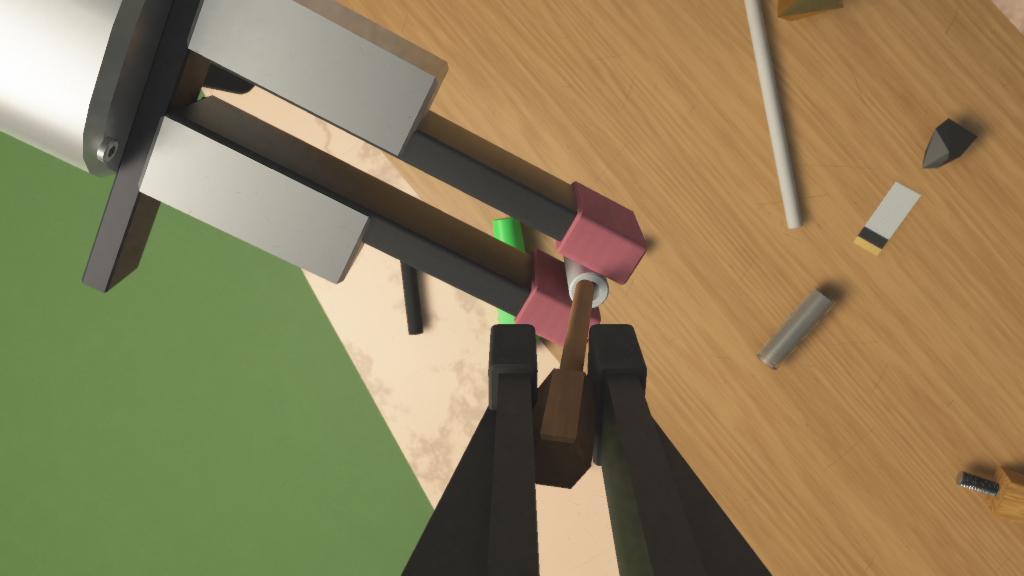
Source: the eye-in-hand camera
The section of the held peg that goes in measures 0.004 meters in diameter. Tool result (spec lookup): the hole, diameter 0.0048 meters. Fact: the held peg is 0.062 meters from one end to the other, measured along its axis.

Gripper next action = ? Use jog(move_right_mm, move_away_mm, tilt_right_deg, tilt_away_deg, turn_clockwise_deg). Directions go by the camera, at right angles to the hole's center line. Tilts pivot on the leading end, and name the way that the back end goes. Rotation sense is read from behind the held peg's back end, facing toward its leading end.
jog(0.8, 2.1, 8, 3, 0)
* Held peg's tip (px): [584, 287]
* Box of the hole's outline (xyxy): [578, 281, 600, 301]
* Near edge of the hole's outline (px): [587, 281]
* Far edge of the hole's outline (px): [591, 301]
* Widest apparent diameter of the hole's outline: 22 px
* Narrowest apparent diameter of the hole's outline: 20 px
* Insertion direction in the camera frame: [0.00, -0.41, 0.91]
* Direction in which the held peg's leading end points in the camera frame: [0.15, -0.39, 0.91]
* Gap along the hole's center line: 2.4 mm
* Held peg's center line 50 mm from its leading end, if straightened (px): [614, 423]
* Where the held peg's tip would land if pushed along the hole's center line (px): [583, 283]
